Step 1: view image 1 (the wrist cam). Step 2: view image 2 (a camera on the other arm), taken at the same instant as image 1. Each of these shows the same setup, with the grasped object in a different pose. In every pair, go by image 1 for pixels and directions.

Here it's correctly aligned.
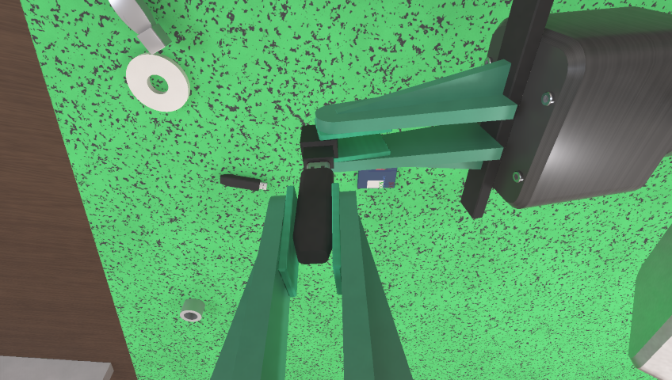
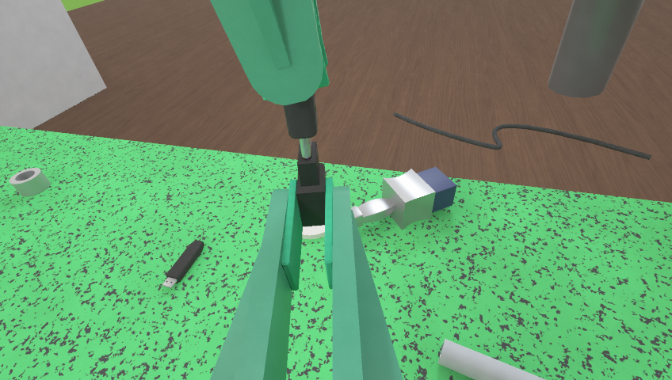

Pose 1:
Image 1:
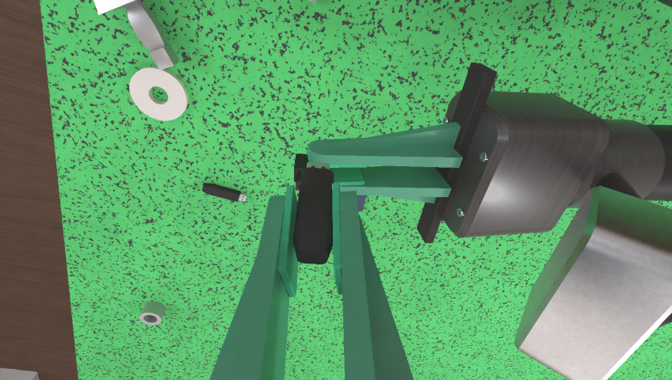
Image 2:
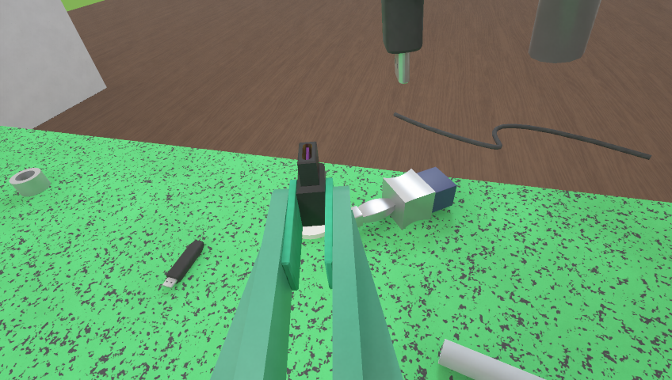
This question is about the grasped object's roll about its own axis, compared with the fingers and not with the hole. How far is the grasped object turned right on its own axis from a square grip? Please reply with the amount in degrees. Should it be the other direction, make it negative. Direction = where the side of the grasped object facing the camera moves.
10.8
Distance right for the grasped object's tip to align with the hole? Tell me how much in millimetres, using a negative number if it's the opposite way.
-4
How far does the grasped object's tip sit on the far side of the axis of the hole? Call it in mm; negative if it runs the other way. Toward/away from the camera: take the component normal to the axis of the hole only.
-25
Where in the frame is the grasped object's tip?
(318, 164)
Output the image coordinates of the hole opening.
(307, 186)

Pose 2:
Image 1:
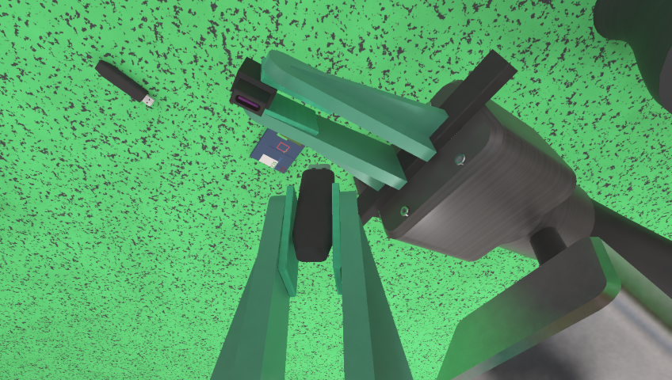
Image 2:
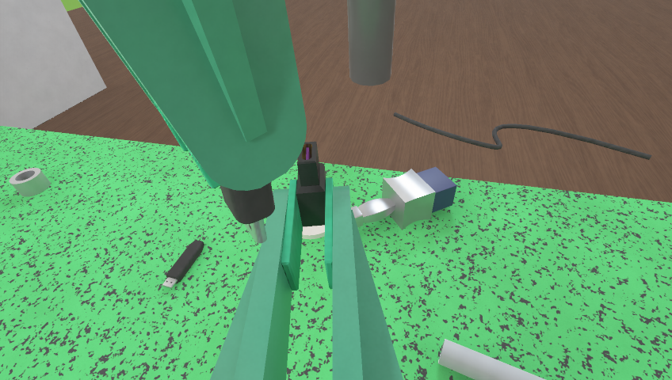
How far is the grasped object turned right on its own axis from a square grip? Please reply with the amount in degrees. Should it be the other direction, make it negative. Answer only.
3.2
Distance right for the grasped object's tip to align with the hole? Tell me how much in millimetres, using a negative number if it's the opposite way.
-28
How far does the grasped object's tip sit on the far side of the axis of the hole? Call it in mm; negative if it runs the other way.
16
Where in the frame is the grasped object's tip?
(319, 166)
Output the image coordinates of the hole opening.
(247, 103)
